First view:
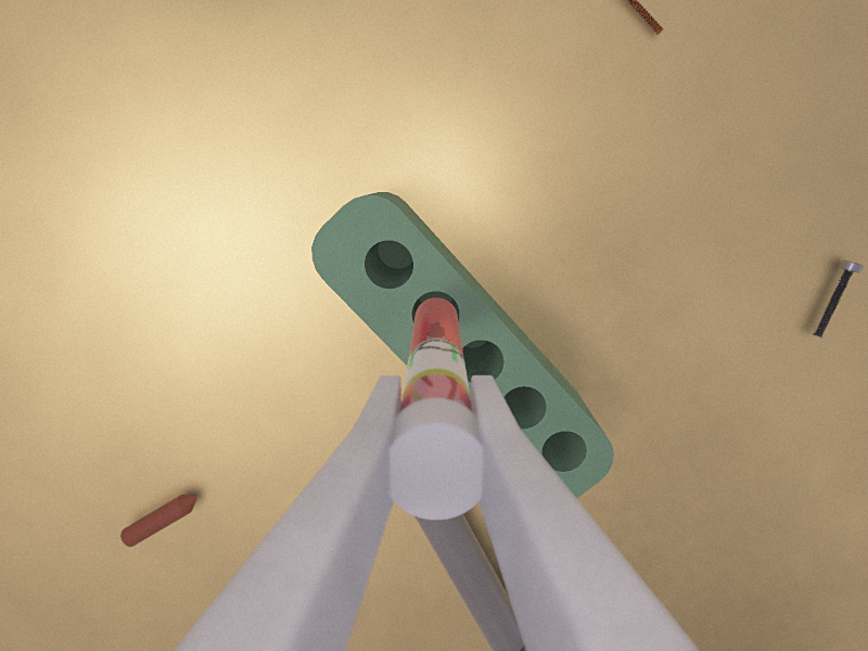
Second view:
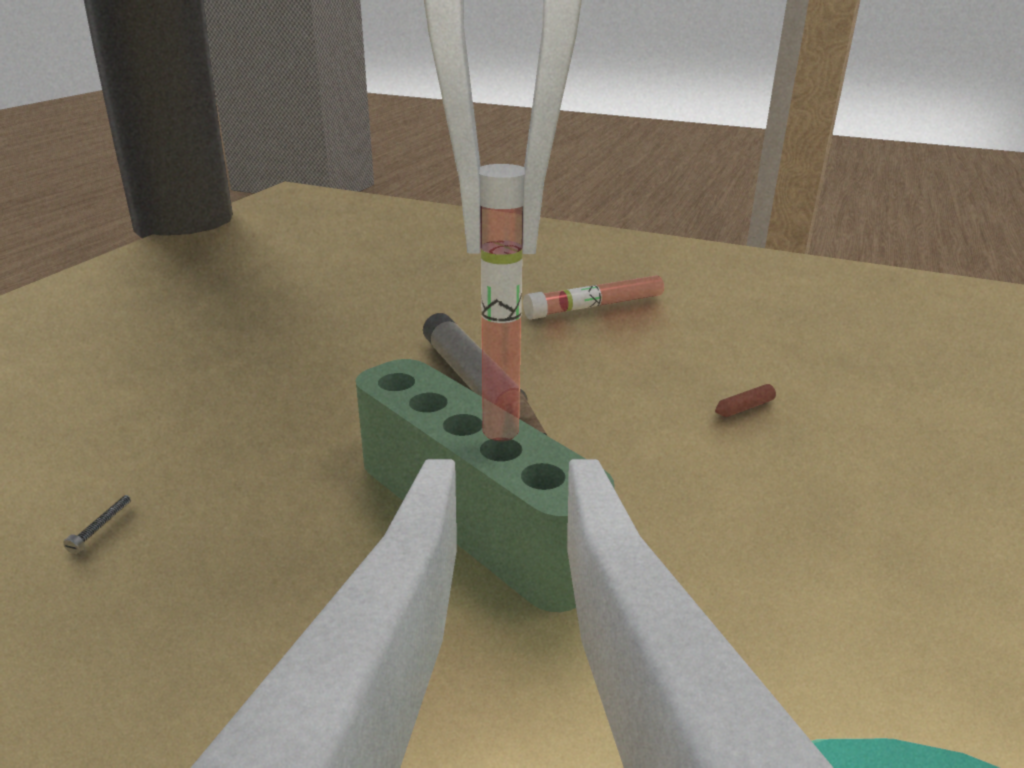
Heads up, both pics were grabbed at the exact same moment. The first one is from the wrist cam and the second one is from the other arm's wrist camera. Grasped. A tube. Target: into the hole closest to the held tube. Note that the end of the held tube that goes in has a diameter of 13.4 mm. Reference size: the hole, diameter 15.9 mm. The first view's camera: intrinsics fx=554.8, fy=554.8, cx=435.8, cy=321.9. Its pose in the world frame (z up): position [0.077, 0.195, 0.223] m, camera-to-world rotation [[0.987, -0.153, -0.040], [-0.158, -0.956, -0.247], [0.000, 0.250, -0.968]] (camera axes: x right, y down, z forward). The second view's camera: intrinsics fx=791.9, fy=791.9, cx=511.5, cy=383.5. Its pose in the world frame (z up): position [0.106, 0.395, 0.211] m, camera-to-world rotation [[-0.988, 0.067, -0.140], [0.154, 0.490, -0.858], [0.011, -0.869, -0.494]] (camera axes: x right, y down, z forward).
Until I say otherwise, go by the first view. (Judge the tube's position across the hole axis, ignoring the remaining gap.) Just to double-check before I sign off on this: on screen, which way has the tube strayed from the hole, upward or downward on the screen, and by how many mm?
Upward, 1 mm
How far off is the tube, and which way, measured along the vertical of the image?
1 mm toward the top
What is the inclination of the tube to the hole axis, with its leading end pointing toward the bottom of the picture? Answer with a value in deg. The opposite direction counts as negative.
0
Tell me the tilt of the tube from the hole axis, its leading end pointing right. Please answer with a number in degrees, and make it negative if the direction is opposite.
0
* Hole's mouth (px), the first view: (435, 314)
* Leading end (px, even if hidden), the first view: (436, 317)
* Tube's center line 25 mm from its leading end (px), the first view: (436, 339)
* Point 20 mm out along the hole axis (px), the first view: (435, 330)
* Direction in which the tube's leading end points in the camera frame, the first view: [0.00, -0.25, 0.97]
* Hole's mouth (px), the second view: (501, 449)
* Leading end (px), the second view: (500, 432)
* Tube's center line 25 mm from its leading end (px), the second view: (501, 372)
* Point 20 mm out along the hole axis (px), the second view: (501, 403)
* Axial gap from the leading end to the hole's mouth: 0.8 cm
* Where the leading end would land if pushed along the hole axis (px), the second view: (500, 450)
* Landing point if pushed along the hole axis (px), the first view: (436, 311)
